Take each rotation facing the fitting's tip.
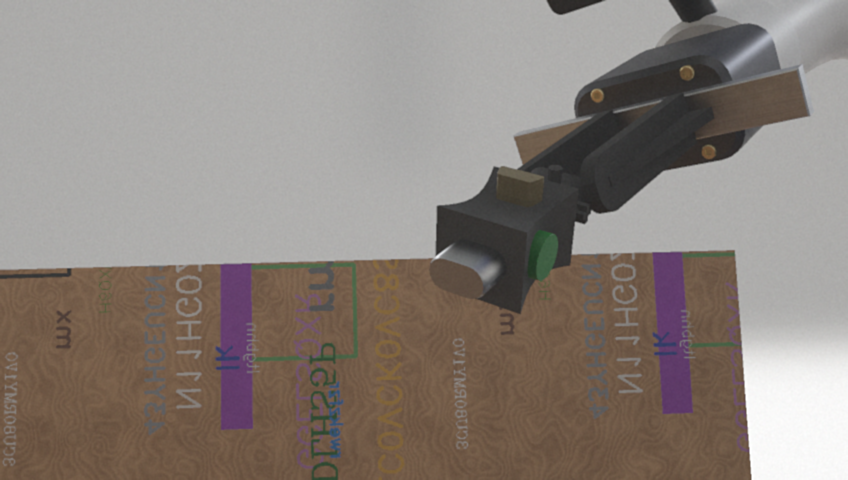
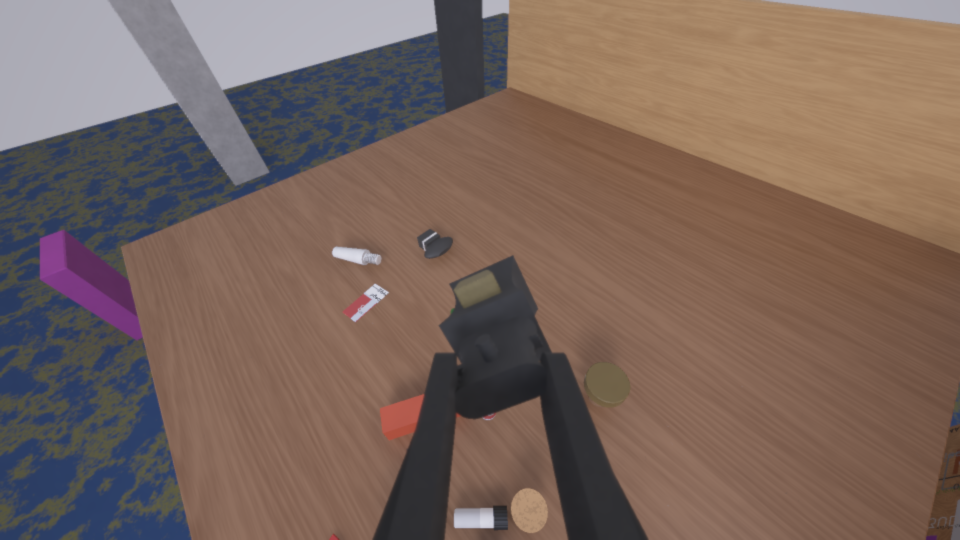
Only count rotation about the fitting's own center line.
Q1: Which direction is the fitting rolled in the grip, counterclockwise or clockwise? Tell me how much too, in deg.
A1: 25 degrees clockwise
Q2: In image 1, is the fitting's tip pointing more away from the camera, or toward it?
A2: toward
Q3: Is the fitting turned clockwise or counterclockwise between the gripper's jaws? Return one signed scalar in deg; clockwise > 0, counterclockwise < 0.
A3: 25
